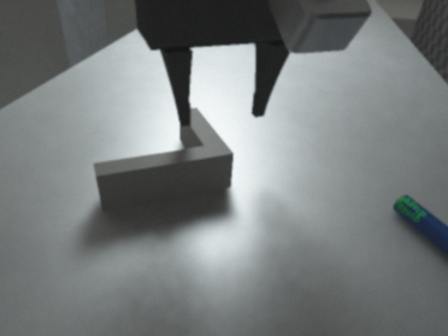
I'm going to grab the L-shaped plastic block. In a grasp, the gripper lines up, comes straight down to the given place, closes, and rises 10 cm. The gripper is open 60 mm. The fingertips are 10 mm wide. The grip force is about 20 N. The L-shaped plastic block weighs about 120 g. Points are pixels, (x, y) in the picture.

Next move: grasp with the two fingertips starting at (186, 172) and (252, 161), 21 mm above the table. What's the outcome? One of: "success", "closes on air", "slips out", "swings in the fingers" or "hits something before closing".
hits something before closing
